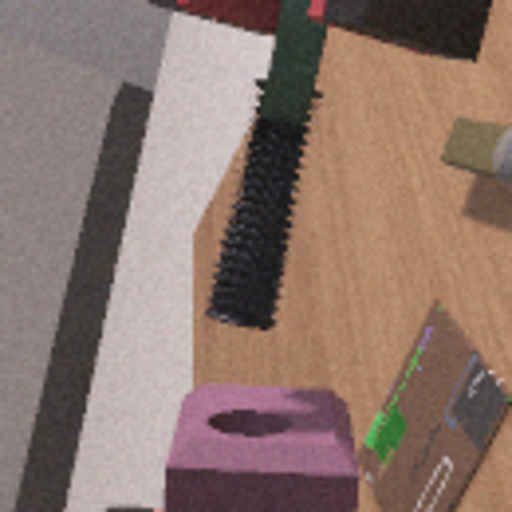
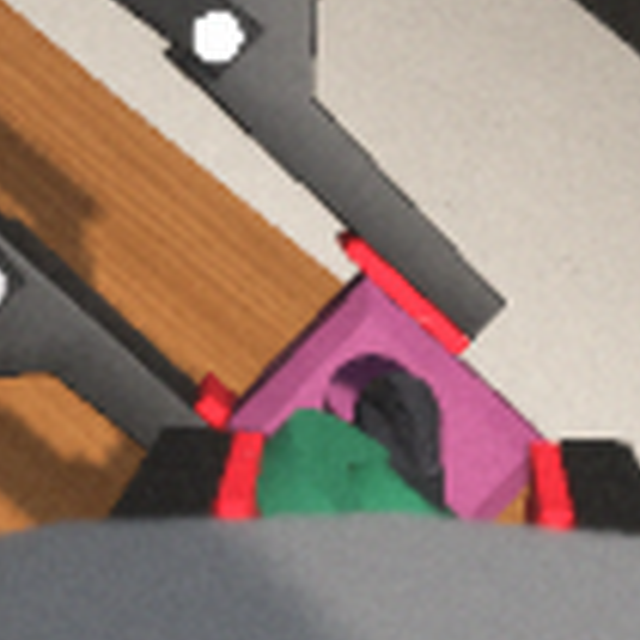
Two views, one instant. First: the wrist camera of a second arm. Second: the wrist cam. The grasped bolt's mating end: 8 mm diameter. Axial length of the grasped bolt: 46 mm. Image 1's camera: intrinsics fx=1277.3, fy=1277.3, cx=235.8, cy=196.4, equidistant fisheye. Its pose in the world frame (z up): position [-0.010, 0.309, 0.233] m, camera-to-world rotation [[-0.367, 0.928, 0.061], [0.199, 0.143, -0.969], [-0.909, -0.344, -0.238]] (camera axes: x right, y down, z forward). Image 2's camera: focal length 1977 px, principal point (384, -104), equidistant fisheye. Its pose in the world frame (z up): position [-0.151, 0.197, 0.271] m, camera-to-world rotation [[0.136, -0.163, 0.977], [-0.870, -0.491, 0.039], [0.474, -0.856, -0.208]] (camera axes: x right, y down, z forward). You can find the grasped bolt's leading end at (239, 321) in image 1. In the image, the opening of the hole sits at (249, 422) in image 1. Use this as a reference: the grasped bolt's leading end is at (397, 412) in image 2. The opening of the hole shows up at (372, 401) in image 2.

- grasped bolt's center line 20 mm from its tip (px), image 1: (278, 136)
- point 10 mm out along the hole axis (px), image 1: (253, 332)
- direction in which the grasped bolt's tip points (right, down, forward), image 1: [-0.21, 0.98, 0.05]
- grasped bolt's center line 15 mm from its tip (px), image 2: (395, 467)
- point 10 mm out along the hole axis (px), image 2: (374, 414)
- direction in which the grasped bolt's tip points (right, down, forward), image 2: [0.02, -0.05, 1.00]
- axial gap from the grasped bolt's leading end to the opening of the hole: 10.9 mm
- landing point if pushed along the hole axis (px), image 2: (392, 398)
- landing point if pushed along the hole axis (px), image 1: (235, 418)

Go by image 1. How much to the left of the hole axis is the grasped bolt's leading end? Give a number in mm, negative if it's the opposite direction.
1.5

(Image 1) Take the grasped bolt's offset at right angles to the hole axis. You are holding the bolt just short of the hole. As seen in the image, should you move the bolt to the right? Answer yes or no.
Yes

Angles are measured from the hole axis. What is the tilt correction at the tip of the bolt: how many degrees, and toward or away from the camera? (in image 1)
5° away from the camera

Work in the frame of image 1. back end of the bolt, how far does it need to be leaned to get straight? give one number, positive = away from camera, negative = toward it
-5°
